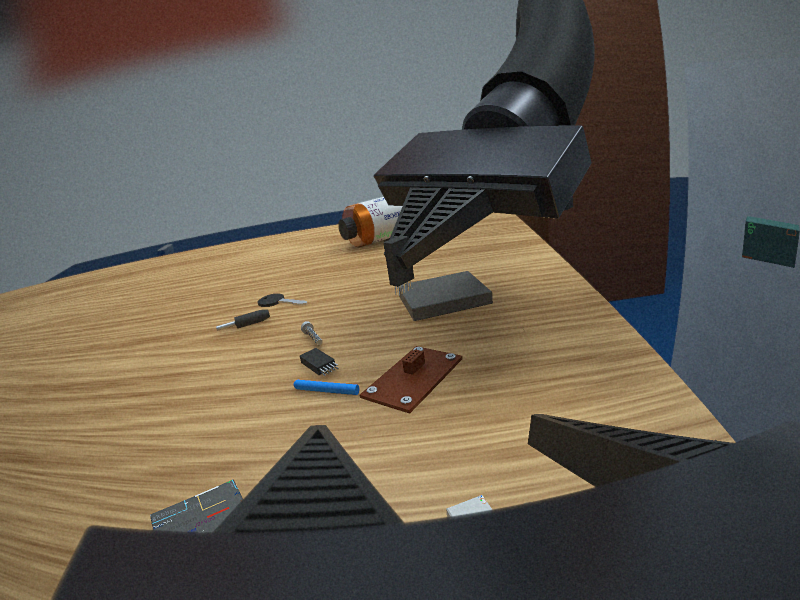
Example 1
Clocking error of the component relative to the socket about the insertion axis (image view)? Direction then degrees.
CW 10 deg
